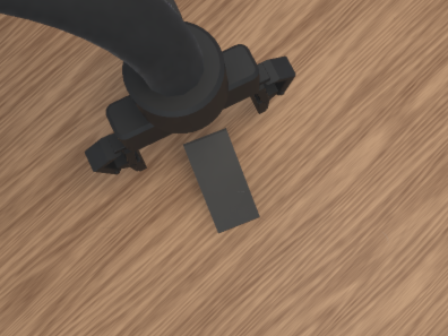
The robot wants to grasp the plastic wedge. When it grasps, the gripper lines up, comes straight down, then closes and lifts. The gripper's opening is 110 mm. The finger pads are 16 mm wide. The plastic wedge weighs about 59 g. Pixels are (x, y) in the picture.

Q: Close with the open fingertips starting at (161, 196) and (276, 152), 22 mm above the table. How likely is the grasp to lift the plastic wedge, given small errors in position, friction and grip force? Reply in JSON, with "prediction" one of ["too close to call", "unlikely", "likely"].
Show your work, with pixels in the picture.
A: Way in: clear.
The fingers overlap it by 4 mm from their tips.
Width at the pads: 40 mm
Once gripped, the pads press on it head-on.
Weight: about 59 g
Center of mass: (218, 171), 2 mm horizontally from the middle of where it's gripped
The pads can hold that.
Answer: {"prediction": "likely"}
